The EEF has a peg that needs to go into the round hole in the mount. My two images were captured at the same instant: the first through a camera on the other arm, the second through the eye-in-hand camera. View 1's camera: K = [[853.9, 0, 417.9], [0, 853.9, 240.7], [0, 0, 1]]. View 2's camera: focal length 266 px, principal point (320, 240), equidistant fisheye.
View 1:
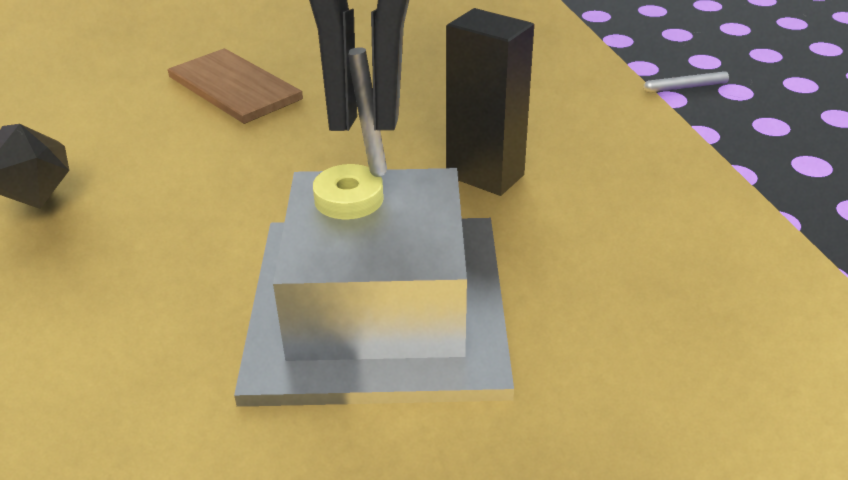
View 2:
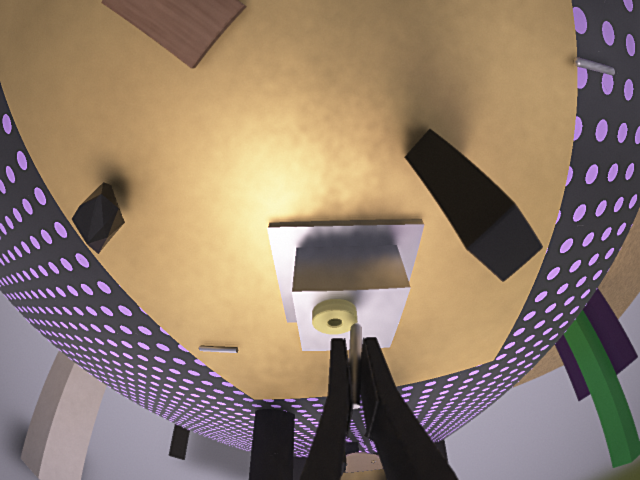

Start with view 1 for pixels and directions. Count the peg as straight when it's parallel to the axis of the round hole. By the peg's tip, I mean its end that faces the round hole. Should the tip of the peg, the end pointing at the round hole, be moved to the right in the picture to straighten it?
No
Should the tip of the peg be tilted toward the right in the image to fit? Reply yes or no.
no
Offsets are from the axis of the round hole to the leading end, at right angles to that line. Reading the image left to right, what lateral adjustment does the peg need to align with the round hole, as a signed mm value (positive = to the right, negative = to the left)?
-9.6 mm
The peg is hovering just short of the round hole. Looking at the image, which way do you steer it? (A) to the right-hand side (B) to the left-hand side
B
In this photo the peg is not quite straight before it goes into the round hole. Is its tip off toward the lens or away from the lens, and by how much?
Toward the lens, 5°
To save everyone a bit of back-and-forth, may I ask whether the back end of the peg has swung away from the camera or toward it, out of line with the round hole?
Away
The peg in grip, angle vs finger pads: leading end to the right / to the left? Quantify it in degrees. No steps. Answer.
7° right
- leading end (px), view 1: (379, 175)
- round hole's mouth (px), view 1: (347, 182)
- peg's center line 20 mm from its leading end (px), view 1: (368, 115)
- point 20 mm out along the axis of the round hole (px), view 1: (342, 123)
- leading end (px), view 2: (356, 324)
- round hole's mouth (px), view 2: (334, 323)
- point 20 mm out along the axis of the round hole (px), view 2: (336, 362)
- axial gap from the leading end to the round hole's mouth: 1.5 mm
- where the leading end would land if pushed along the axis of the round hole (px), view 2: (356, 321)
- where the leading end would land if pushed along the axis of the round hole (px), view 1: (379, 180)
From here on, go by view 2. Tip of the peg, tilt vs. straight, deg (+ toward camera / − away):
-5°
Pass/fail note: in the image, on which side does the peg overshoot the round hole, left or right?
Right
